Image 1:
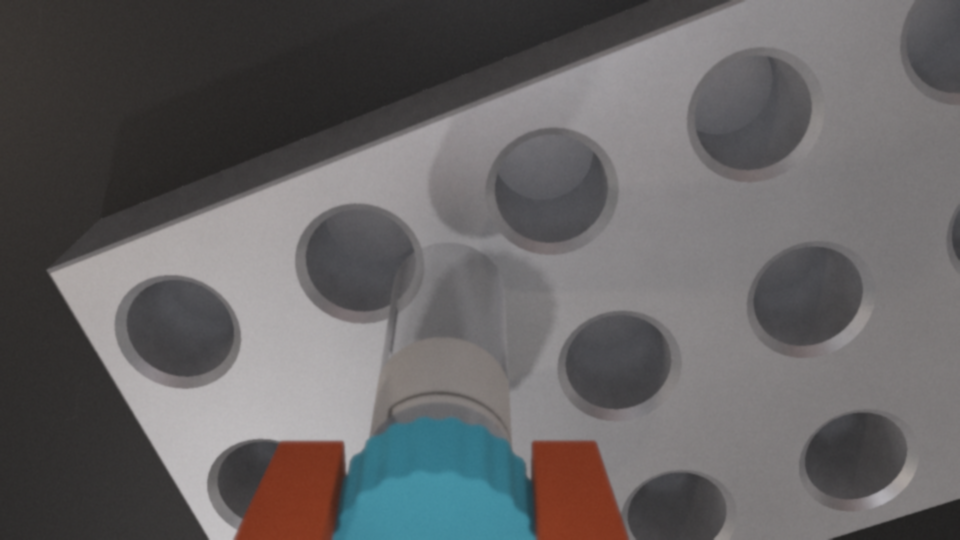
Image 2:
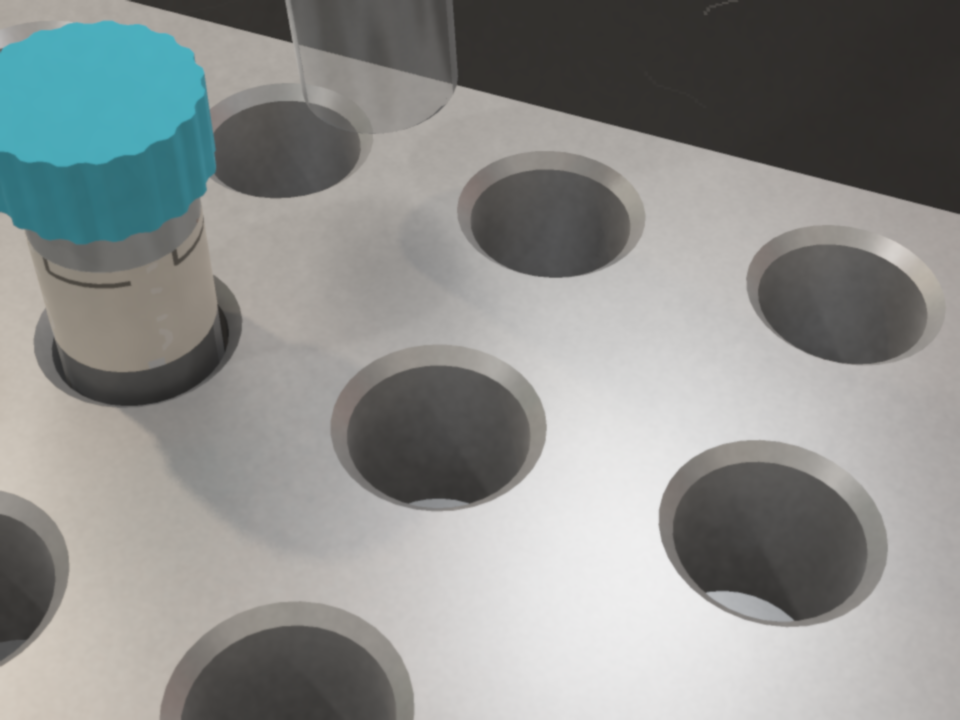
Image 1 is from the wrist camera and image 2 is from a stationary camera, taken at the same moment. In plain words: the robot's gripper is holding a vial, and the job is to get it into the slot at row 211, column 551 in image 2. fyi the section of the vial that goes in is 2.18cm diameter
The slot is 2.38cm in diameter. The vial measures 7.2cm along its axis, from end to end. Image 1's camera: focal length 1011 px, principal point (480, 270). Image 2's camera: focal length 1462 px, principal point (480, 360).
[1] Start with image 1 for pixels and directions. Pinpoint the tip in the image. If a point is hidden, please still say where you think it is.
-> (448, 289)
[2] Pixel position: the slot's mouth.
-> (552, 192)
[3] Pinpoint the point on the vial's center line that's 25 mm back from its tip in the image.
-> (445, 359)
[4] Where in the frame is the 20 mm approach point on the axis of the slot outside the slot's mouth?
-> (558, 224)
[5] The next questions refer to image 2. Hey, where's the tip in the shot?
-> (380, 85)
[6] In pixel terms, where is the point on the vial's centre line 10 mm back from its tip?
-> (373, 28)
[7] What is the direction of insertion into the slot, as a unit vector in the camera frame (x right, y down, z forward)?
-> [-0.02, 0.67, 0.74]
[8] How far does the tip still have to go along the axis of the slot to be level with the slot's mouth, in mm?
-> 19.3 mm
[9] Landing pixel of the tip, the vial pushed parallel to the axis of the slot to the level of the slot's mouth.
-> (383, 189)
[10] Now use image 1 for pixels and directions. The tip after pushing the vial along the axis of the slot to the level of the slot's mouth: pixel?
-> (451, 254)
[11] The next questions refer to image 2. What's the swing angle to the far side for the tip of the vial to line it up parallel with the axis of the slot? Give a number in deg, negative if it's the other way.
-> -4
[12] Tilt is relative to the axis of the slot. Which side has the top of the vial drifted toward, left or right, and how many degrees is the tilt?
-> Left, 4°
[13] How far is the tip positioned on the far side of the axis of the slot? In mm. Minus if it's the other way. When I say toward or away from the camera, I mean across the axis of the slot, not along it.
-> 4.0
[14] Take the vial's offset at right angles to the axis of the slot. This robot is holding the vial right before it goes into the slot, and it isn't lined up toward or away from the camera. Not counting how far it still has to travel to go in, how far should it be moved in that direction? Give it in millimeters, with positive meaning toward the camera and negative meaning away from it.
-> +4.0 mm
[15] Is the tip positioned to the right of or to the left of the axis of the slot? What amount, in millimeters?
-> 24.9 mm left
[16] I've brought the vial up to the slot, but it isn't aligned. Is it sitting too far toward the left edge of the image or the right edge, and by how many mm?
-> The left edge, 24.9 mm
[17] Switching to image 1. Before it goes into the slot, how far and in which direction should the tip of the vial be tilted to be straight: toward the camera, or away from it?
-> 6° away from the camera
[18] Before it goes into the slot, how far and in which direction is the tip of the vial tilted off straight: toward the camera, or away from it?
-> 6° toward the camera
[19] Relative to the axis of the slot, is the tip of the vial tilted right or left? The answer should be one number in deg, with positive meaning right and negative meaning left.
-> 0
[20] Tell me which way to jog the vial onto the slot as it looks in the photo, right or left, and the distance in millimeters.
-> Right, 22.0 millimeters
